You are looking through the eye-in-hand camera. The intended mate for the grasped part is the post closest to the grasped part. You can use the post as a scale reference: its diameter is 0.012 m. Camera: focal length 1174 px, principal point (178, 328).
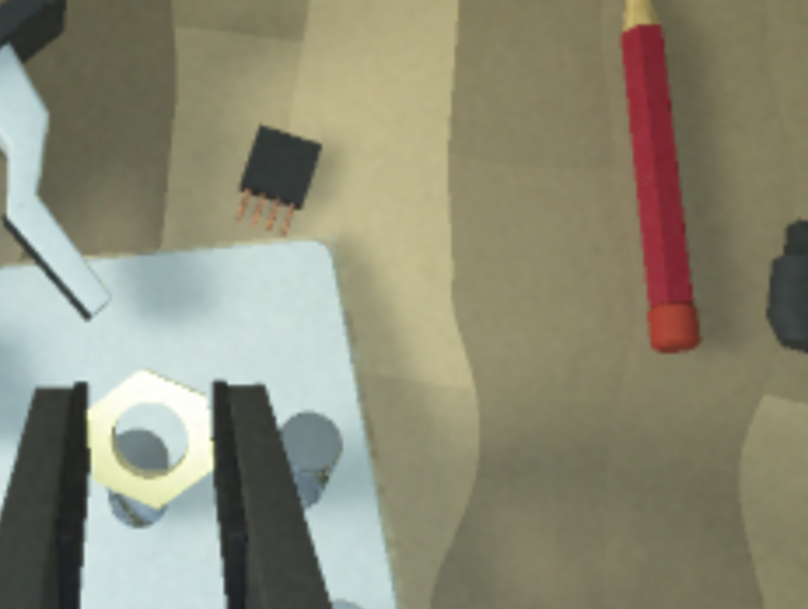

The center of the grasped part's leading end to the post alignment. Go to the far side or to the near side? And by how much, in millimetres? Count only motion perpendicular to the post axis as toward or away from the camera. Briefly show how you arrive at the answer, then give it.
Leading end at (152, 433), post at (136, 458)
Gap along the axis ≈ 12.9 mm
Pushed straight on, it lands at (152, 457)
Its miss has a component of 1.2 px to the far side
Scale that way ≈ 5.4 px/mm
Offset = 1.2 / 5.4 = 0.2 mm
Final answer: near side, 0.2 mm

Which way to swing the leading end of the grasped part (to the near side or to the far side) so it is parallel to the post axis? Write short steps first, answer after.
Leading end at (152, 433)
10 mm back along its center line: (149, 439)
If it were straight, that would be at (152, 413)
The difference has a component of 24.1 px to the near side
At about 5.95 px/mm, that's 24.1 / 5.95 = 4.1 mm
Its tail end leans asin(4.1 / 10) = 24° that way, so its leading end points to the far side
Final answer: near side

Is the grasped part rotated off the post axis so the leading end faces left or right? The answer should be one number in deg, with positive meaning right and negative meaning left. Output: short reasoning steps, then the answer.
Leading end at (152, 433)
10 mm back along its center line: (149, 439)
If it were straight, that would be at (152, 413)
The difference has a component of 3.5 px left
At about 6.27 px/mm, that's 3.5 / 6.27 = 0.6 mm
Its tail end leans asin(0.6 / 10) = 3° that way, so its leading end points right
Final answer: +3

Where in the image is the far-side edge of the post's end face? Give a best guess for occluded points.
(136, 428)

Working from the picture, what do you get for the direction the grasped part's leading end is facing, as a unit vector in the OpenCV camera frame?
[0.02, 0.00, 1.00]

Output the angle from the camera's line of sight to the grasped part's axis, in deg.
6°

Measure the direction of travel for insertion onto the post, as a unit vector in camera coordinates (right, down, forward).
[-0.02, 0.40, 0.91]

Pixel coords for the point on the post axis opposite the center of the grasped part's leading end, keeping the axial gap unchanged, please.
(135, 435)
